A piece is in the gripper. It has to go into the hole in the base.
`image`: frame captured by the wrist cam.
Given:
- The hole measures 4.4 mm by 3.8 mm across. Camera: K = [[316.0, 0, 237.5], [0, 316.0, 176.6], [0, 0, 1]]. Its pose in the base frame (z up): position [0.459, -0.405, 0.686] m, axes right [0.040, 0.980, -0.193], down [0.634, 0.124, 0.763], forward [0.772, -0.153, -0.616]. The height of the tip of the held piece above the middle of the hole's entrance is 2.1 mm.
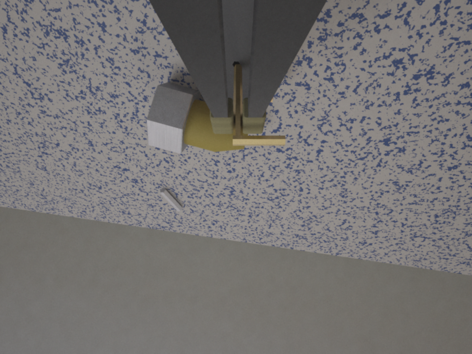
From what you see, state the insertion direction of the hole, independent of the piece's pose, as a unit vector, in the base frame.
[0.00, 0.00, -1.00]
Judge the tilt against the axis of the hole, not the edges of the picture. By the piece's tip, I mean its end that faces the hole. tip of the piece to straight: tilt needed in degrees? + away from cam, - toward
-4°
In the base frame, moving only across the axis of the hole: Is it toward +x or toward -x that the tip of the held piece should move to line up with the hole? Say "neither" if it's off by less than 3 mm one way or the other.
neither
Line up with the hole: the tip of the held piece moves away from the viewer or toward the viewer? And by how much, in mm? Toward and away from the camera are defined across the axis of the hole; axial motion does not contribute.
1 mm away
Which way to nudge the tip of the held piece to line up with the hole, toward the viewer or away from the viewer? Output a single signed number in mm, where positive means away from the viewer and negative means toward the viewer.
1
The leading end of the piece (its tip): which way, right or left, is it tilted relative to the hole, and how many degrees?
Left, 10°
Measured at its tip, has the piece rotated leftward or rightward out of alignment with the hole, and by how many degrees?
Leftward, 10°
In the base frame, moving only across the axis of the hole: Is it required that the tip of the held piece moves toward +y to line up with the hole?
No
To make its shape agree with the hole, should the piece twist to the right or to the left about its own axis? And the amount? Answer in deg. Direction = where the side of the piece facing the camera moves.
Unclear from this view: probably between 22 deg left and 12 deg right. A closer look or another angle would help.
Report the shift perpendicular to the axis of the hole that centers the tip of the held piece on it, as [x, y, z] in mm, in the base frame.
[0.1, -1.2, 0.0]
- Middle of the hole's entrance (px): (236, 64)
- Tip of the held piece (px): (237, 67)
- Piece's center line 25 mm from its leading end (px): (237, 97)
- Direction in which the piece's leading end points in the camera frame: [0.00, -0.77, 0.64]
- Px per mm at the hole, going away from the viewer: 1.7
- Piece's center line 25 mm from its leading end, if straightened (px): (227, 96)
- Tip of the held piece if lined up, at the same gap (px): (235, 67)
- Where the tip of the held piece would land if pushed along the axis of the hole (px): (238, 64)
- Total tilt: 11 deg
